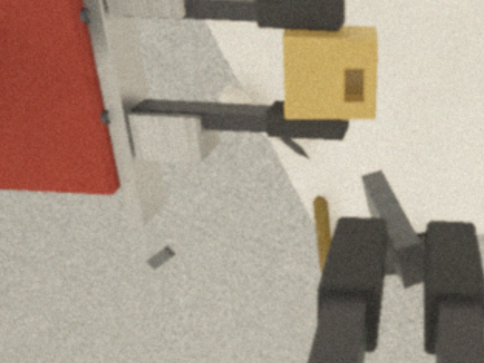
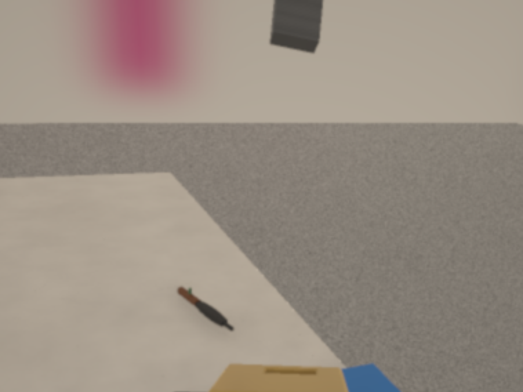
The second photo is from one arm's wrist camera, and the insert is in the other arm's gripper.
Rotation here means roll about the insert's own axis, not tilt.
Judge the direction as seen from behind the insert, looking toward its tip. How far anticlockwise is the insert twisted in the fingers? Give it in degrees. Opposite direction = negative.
11.3

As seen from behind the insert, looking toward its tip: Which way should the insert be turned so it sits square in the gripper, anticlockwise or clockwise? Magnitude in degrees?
11.3° clockwise

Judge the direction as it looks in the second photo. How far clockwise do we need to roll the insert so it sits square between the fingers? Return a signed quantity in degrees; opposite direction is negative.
-11.3

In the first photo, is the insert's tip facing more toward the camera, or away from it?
Away

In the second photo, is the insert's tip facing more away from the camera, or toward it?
Toward
